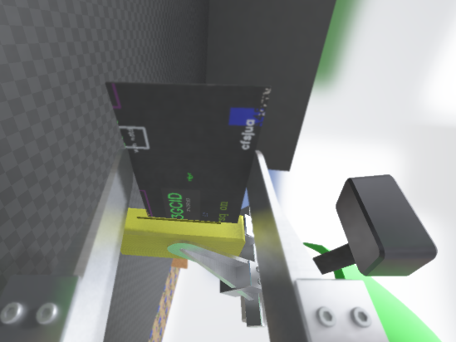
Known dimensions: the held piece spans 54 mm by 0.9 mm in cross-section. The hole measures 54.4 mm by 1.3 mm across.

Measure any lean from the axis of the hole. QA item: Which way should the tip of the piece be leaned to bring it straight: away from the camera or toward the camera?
The tip should be leaned 2° away from the camera.
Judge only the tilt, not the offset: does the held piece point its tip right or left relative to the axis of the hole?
right
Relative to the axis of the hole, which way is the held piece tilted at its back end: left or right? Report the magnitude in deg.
left, 2°
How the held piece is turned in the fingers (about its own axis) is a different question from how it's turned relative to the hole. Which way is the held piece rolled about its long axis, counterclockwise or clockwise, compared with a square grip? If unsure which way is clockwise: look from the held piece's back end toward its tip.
clockwise
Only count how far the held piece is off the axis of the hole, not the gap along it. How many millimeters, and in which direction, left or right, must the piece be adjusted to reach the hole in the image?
9 mm, left
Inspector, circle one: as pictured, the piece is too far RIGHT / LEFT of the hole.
Right
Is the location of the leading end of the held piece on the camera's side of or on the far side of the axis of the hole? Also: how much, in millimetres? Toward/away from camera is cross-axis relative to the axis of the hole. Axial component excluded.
camera's side, 4 mm
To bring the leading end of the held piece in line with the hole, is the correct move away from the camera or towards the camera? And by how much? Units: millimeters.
away, 4 mm
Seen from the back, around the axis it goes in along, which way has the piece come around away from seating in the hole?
Clockwise
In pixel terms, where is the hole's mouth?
[178, 220]
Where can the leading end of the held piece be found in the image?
[192, 219]
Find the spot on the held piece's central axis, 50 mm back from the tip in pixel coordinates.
[189, 161]
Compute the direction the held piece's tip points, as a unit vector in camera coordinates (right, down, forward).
[0.02, 0.66, 0.75]
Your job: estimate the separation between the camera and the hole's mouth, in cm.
15.2 cm
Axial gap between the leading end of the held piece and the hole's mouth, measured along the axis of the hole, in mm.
9 mm
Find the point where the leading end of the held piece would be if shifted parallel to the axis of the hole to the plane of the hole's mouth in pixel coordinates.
[191, 226]
